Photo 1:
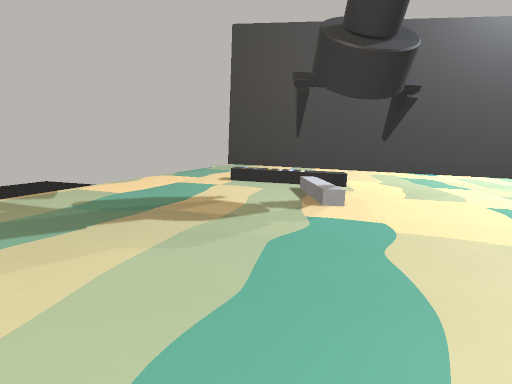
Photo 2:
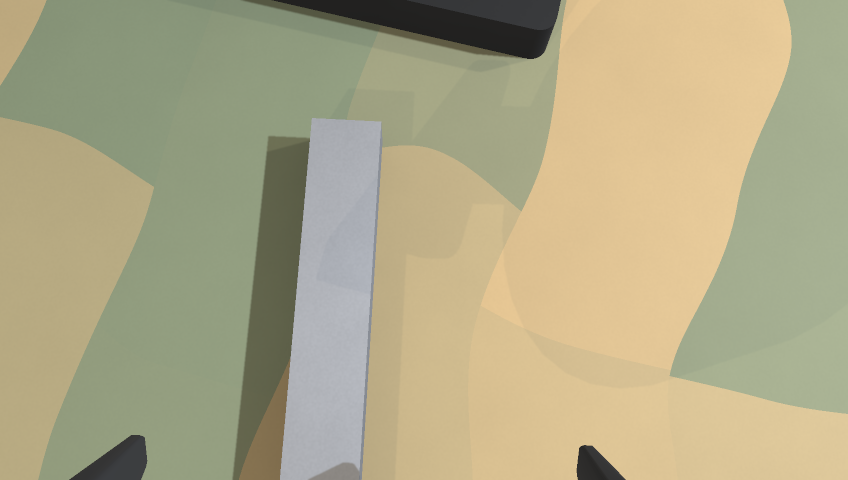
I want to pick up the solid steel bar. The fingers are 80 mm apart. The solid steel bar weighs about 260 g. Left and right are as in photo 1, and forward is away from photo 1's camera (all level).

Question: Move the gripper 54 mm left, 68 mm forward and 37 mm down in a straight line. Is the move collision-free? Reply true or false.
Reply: true
